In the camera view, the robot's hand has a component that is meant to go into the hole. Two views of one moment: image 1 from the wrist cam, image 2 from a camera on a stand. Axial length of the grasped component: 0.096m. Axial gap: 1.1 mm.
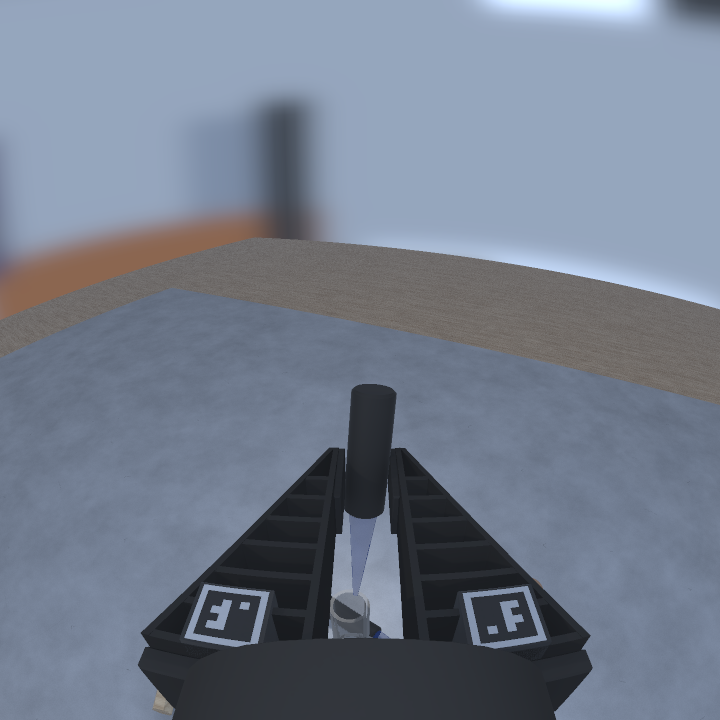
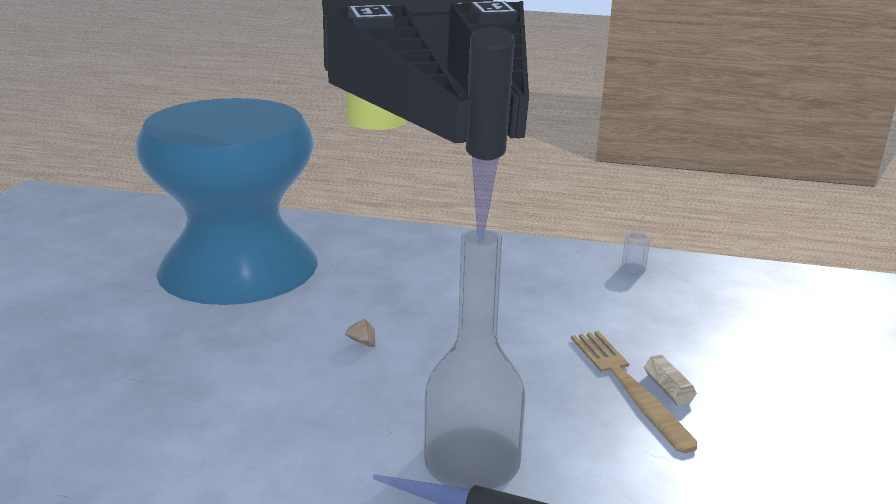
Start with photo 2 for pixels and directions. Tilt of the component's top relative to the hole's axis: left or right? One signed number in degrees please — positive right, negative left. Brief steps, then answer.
Lower end at (480, 241)
50 mm back along its center line: (486, 143)
If it were straight, that would be at (484, 129)
The difference has a component of 1.9 px right
At about 2.54 px/mm, that's 1.9 / 2.54 = 0.7 mm
Its top leans asin(0.7 / 50) = 1° that way, so its lower end points left
So: 1

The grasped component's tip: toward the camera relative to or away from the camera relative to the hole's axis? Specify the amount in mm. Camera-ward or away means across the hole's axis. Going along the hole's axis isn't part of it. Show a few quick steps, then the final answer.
Photo 2: lower end at (480, 241), hole at (481, 237)
Photo 1: lower end at (355, 594), hole at (349, 605)
Let g be the gap along the axis, d the offset away from photo 2's camera, and s the offset to the right in photo 2
s ≈ -0.5 mm
In photo 2 it looks -1.7 mm out along the axis: 0.9 g + 0.43 d = -1.7
In photo 1 it looks 5.2 mm out along the axis: 0.49 g - 0.79 d + 0.36 s = 5.2
Solving: g = 1.1 mm, d = -6.2 mm
So: toward, 6.2 mm

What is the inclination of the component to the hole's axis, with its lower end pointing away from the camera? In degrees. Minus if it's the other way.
15

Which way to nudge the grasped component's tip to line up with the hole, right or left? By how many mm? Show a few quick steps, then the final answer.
Lower end at (480, 241), hole at (481, 237)
Gap along the axis ≈ 1.1 mm
Pushed straight in, it lands at (480, 243)
Its miss has a component of 1.1 px left
Scale that way ≈ 2.33 px/mm
Offset = 1.1 / 2.33 = 0.5 mm
So: right, 0.5 mm
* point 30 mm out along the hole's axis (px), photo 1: (347, 568)
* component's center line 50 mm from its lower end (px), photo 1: (364, 502)
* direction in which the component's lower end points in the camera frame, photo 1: [-0.07, 0.98, 0.20]
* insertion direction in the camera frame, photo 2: [-0.02, 0.90, 0.44]
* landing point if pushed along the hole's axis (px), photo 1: (355, 595)

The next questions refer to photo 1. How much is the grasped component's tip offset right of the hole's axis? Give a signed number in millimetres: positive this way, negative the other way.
2.9

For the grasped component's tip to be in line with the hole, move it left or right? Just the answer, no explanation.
left
